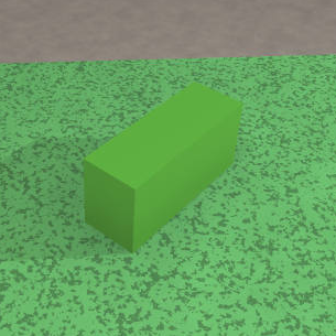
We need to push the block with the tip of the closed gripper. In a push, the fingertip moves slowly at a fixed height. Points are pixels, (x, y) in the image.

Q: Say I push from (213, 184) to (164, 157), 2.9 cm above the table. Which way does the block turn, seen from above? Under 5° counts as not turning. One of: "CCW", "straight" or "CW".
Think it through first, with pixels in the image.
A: In the image, it goes mostly left.
The center of mass is at (165, 161).
The push's line passes through the center of mass.
Pushing left, through the center of mass, slides it with almost no turn.
Answer: straight
